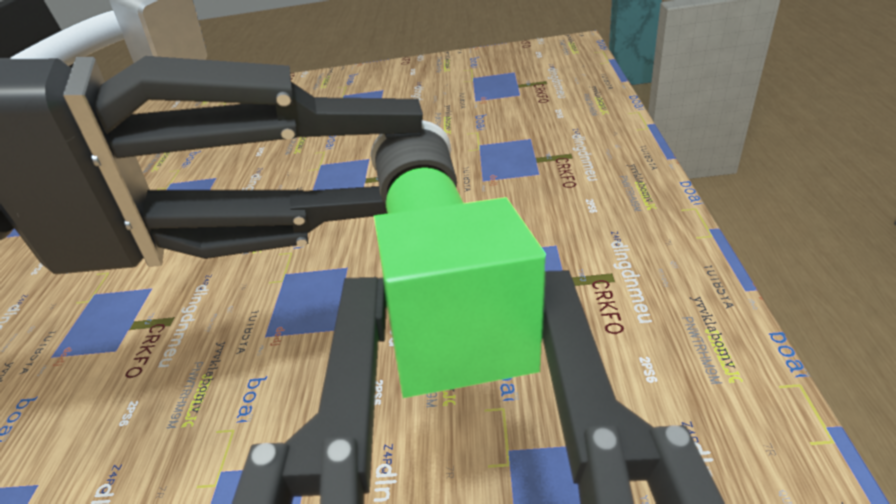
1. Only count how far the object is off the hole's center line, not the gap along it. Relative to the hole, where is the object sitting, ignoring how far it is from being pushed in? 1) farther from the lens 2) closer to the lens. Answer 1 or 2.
2
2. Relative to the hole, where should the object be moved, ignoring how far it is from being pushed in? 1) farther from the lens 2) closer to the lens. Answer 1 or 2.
1
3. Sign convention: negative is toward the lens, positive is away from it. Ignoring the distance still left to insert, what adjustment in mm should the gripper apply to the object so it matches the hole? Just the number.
16
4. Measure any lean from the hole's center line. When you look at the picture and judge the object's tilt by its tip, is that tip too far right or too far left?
The tip is too far left.
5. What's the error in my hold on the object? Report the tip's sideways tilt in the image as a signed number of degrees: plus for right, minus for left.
-3°
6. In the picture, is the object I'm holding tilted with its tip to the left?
Yes
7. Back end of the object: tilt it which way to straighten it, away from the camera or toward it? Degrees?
Away from the camera, 21°
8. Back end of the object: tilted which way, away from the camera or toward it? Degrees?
Toward the camera, 21°
